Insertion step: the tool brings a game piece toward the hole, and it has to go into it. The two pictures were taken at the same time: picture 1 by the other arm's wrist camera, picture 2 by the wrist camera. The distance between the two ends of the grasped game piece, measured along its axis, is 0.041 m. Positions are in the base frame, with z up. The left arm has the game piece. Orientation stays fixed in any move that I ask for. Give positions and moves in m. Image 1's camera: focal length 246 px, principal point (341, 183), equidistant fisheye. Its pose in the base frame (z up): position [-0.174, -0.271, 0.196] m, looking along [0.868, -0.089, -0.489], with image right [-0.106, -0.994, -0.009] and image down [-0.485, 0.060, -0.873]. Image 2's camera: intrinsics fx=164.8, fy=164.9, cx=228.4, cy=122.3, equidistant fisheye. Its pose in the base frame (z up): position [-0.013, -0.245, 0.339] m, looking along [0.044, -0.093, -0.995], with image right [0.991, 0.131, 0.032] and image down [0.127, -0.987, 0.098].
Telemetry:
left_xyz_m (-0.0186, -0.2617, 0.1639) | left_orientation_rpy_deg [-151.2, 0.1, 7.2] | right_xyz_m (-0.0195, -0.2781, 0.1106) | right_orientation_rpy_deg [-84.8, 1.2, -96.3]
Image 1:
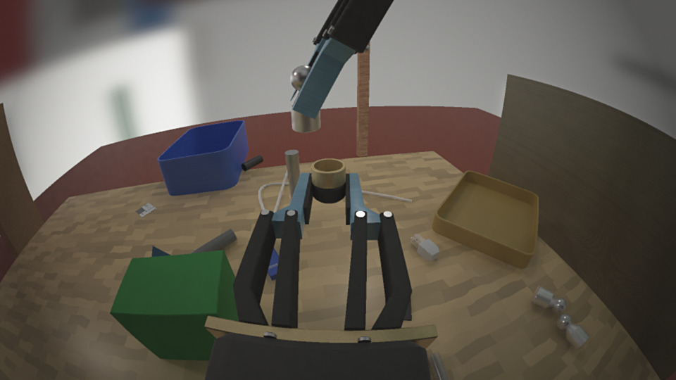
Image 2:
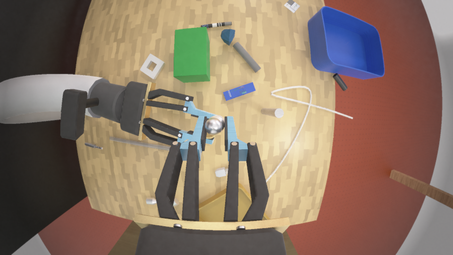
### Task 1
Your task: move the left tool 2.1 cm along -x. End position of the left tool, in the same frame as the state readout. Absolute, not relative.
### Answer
(-0.0396, -0.2617, 0.1639)
